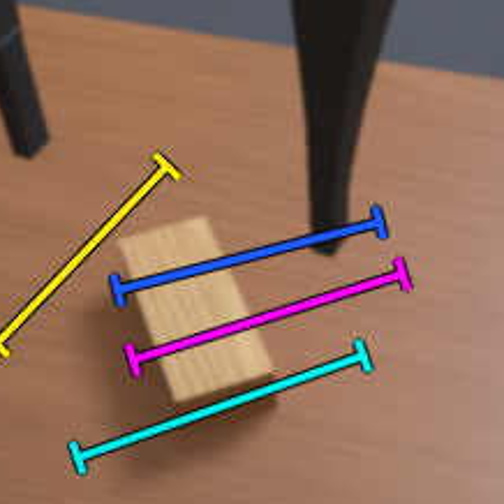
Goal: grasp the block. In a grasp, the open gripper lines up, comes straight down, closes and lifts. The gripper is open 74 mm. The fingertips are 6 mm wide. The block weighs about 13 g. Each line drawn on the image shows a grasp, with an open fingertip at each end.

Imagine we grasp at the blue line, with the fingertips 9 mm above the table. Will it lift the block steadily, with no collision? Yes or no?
Yes
